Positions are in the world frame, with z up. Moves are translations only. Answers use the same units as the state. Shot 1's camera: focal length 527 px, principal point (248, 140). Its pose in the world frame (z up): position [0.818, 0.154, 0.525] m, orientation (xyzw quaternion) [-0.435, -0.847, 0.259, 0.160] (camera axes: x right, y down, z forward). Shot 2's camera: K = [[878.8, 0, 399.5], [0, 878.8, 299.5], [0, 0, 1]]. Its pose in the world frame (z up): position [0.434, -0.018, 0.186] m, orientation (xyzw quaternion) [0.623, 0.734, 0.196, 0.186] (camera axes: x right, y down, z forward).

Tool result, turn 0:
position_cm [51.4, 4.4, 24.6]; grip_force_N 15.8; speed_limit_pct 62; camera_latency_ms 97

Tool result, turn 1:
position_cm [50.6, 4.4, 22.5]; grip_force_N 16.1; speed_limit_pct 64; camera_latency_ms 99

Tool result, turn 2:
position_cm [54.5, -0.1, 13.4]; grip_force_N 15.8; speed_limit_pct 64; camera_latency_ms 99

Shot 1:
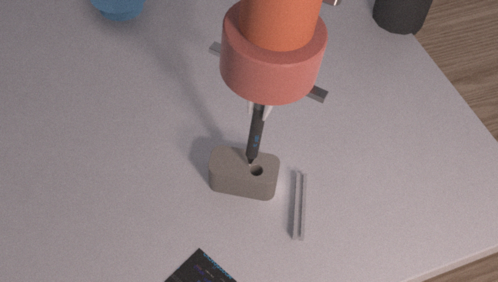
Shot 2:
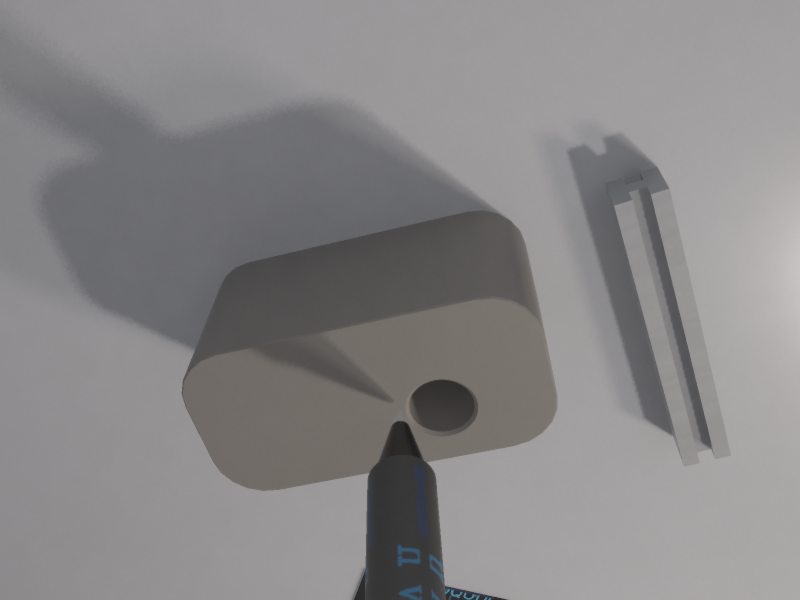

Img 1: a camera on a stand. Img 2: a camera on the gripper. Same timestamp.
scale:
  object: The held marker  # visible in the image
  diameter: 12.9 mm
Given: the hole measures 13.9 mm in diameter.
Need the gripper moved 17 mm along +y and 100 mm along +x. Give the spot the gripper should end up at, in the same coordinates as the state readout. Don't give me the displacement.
[64.5, 1.6, 13.4]

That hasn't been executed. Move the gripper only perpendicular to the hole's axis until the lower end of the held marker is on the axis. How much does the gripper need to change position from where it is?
[-0.1, 0.9, 0.0]

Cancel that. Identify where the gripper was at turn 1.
[50.6, 4.4, 22.5]

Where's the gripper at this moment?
[54.5, -0.1, 13.4]
